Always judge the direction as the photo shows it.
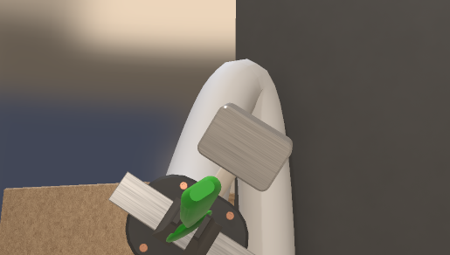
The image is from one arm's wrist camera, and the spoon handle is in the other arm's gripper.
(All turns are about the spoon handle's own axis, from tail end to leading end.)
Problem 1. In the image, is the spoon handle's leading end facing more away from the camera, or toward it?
toward

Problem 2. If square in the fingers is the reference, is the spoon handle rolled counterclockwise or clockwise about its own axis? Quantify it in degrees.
25° clockwise
